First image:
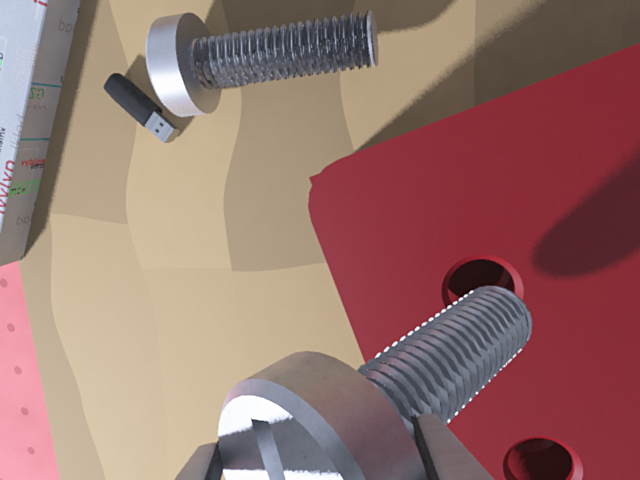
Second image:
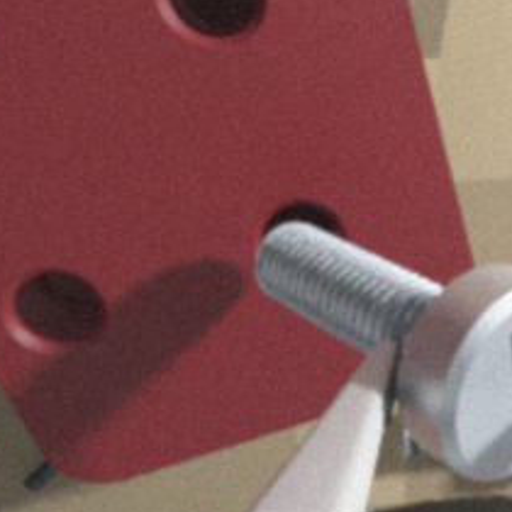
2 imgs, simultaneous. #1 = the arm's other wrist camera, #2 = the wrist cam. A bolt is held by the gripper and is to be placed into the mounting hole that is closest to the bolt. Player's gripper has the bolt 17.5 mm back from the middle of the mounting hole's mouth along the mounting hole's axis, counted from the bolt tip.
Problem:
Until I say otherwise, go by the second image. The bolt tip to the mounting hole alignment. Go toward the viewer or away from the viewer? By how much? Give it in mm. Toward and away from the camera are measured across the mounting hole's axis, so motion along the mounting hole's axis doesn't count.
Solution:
2 mm away
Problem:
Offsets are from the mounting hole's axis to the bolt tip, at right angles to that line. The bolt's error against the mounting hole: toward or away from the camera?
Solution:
Toward
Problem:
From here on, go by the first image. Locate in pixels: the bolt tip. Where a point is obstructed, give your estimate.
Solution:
(497, 318)
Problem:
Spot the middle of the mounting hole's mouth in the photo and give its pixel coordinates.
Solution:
(481, 292)
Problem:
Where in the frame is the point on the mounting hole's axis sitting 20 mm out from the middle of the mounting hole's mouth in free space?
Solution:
(488, 315)
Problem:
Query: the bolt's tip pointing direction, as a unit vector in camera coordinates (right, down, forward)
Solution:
[0.68, -0.23, 0.70]
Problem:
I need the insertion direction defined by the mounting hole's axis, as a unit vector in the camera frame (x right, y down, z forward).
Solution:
[0.23, -0.22, 0.95]
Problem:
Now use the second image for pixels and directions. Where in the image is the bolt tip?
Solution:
(289, 260)
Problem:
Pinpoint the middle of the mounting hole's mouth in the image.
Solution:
(301, 242)
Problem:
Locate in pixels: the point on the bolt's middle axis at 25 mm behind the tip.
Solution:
(346, 290)
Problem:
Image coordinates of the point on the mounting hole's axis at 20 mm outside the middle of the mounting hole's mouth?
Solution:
(301, 270)
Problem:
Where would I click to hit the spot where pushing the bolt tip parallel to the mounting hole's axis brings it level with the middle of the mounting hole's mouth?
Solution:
(290, 236)
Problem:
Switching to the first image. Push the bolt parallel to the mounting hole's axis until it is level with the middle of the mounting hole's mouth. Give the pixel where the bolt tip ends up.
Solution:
(491, 297)
